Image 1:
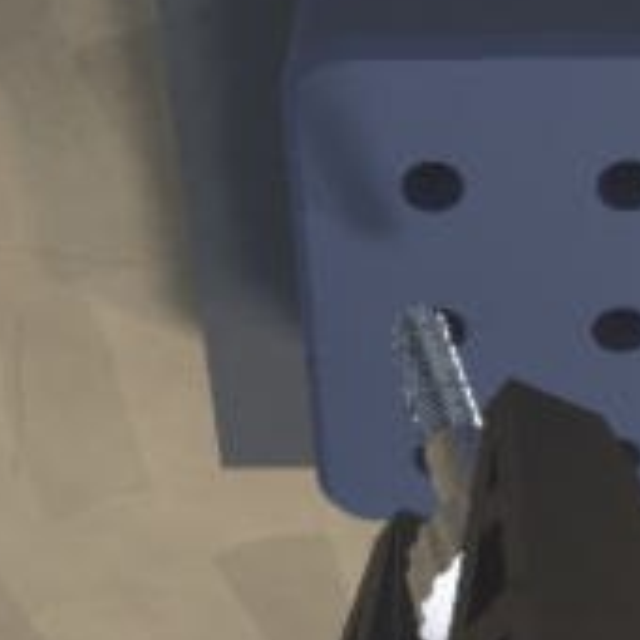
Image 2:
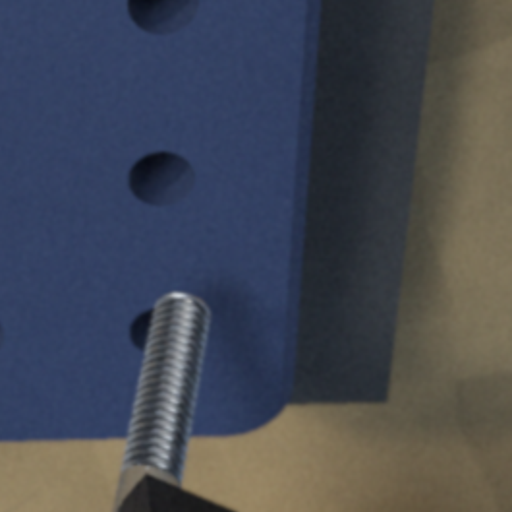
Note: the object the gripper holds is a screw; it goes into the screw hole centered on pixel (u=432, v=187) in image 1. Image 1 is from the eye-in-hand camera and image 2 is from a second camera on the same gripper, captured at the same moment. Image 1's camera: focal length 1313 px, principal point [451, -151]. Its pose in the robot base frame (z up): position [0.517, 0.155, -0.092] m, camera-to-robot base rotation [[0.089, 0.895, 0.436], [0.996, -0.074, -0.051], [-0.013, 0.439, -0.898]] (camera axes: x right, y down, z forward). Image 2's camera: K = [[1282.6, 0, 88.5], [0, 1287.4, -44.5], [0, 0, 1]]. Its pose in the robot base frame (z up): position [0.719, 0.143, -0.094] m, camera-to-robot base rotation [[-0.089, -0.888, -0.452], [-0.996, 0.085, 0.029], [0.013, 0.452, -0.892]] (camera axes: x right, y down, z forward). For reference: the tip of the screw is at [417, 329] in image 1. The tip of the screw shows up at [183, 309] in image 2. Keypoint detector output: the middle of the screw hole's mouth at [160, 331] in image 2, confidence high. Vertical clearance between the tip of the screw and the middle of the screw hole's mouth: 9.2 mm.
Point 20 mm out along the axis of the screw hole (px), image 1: [427, 325]
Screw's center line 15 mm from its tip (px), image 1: [446, 418]
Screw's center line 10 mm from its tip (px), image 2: [167, 393]
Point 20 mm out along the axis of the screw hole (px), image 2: [172, 473]
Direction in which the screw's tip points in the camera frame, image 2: [0.21, -0.62, 0.76]
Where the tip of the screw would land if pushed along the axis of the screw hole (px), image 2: [176, 251]
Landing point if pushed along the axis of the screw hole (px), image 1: [420, 267]

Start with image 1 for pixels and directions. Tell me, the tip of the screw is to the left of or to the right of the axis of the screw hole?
Left

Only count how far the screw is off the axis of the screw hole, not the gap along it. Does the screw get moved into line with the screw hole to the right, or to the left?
right

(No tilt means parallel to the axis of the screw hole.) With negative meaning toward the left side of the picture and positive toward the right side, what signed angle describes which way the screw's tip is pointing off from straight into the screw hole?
-12°

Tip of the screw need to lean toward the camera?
Yes

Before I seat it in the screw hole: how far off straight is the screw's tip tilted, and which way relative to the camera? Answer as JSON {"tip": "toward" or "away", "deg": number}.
{"tip": "away", "deg": 13}

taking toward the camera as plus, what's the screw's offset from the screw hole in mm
-12 mm

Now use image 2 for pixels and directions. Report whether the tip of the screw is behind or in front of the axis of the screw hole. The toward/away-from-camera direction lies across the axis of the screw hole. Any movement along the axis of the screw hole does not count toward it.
In front

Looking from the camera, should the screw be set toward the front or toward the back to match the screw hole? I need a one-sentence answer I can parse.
It should be set toward the back.
